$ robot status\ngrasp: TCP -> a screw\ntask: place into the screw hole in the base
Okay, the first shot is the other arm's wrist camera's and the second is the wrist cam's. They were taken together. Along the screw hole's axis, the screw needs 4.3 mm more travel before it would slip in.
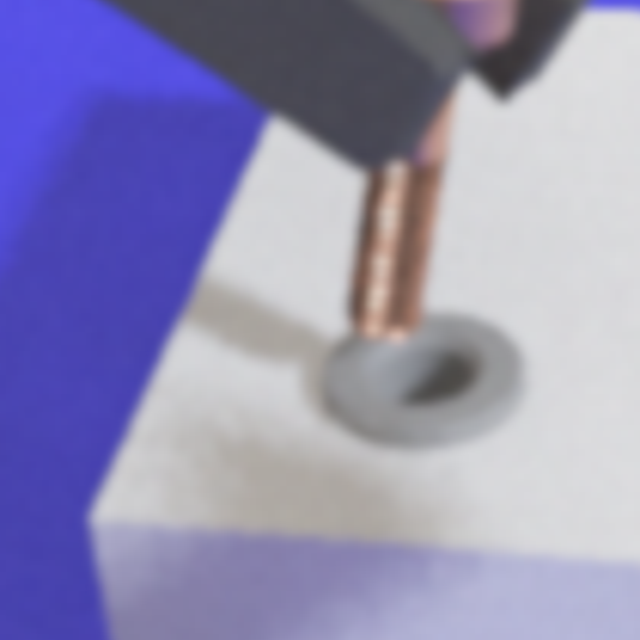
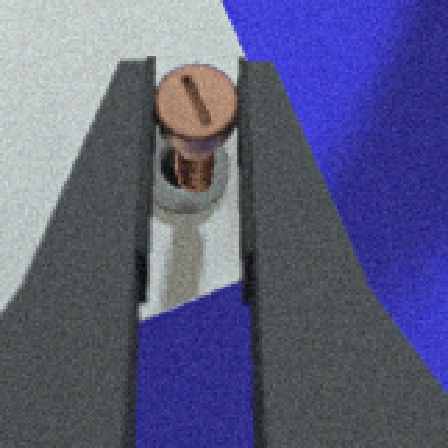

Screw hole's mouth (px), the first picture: (423, 367)
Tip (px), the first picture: (382, 319)
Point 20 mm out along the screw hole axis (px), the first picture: (407, 138)
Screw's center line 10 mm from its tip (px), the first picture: (400, 202)
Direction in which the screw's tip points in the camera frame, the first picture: [-0.19, 0.84, 0.51]
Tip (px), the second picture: (195, 176)
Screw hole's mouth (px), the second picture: (184, 166)
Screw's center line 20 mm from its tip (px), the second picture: (196, 129)
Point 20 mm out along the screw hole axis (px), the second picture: (205, 136)
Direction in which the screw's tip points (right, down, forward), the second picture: [-0.02, 0.38, 0.92]
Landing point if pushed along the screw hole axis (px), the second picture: (191, 181)
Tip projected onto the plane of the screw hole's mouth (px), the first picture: (385, 365)
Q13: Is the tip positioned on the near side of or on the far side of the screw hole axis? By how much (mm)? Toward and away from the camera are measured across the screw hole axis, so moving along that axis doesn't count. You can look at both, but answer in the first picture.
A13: 0.6 mm to the far side
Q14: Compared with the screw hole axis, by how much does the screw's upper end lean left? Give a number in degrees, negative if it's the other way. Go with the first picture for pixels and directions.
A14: -12
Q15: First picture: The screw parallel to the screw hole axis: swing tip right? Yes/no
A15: Yes
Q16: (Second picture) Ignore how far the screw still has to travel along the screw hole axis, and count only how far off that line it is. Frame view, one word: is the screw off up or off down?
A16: down
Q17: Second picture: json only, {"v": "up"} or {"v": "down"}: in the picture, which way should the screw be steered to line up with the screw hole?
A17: {"v": "up"}
